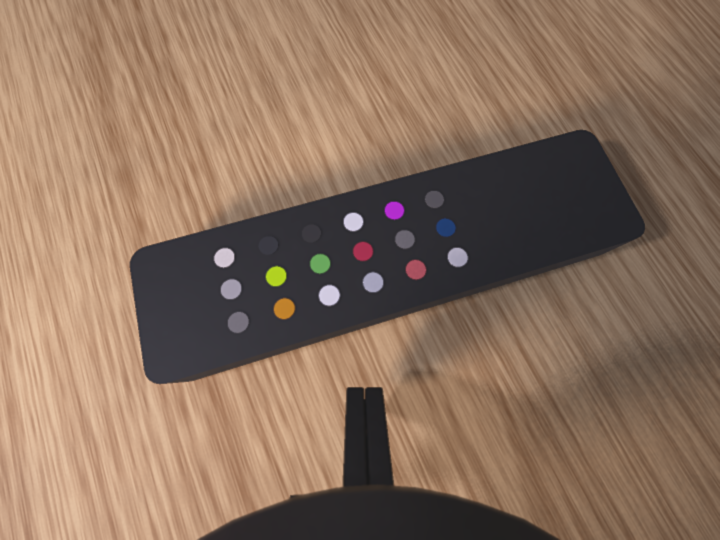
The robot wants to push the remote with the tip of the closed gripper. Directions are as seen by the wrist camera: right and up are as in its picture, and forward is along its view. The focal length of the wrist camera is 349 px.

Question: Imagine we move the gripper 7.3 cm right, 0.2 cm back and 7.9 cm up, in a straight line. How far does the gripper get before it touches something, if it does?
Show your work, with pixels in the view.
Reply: Path of the gripper's tip: [364, 404] to [586, 167]
Height above the table: 1.4 cm to 3.9 cm
Nothing is in the way.
Answer: All the way
